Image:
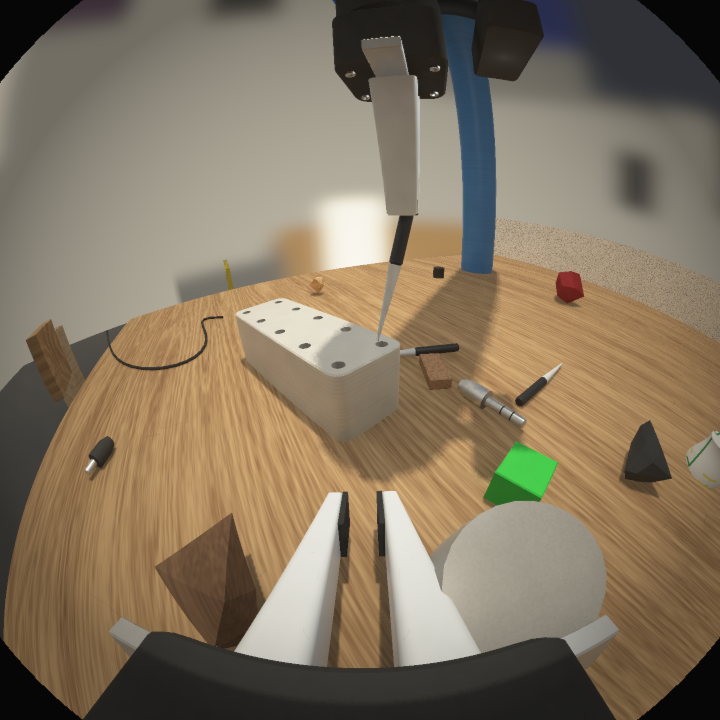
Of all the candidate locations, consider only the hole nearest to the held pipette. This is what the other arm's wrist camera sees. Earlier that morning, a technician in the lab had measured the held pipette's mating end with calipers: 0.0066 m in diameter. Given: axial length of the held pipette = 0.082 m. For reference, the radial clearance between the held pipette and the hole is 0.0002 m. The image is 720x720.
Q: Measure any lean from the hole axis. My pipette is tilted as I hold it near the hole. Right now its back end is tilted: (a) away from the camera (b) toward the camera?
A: a

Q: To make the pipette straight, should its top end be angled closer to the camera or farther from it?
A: It should be angled closer to the camera.

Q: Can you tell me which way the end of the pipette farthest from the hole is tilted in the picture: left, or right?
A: Right

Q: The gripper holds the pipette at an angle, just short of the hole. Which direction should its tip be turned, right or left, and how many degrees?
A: Right, 14 degrees

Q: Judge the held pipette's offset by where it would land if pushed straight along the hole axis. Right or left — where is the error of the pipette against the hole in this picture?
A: Left
